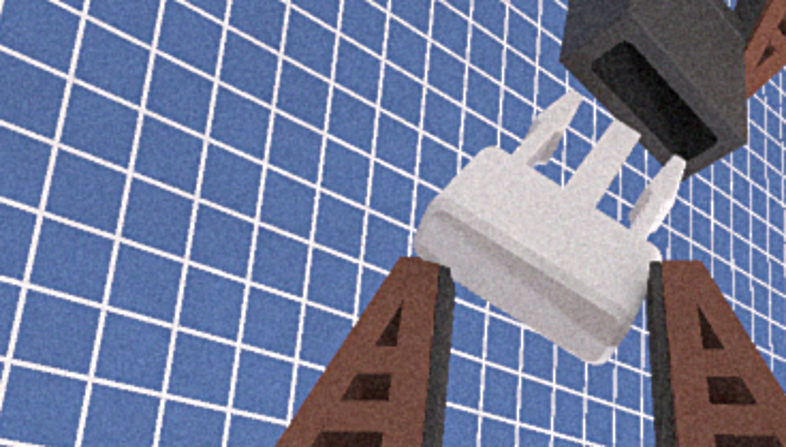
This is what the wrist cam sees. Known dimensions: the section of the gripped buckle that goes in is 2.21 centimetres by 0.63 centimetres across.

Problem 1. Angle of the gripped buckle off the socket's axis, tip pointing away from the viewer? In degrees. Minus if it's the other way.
+15
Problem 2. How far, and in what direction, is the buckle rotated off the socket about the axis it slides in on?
24 degrees counterclockwise
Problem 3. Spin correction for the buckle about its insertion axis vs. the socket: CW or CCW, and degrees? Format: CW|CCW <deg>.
CW 24
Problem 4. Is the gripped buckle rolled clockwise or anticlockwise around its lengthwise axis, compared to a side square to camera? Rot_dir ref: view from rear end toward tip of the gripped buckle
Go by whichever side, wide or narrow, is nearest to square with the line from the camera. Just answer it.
Anticlockwise
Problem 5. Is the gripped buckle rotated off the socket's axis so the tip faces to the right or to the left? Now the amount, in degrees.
Right, 13 degrees
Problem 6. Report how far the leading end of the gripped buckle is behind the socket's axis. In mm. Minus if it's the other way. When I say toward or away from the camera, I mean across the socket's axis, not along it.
+2
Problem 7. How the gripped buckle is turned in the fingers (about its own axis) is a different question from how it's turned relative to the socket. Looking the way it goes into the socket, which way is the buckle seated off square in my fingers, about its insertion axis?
Clockwise
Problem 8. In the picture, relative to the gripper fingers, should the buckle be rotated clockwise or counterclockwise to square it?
It should be rotated counterclockwise.
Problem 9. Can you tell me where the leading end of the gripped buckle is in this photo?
(618, 142)
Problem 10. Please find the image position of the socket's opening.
(656, 104)
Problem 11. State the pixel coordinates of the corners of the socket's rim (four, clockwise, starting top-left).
(587, 65), (626, 37), (721, 141), (682, 164)
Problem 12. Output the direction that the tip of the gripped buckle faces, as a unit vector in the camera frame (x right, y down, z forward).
[0.30, -0.55, 0.78]
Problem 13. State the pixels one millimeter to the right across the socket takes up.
6.6
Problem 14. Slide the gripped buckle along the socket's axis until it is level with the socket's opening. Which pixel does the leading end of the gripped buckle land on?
(621, 111)
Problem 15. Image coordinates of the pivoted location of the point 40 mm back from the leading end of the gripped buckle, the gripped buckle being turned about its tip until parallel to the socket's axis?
(600, 351)
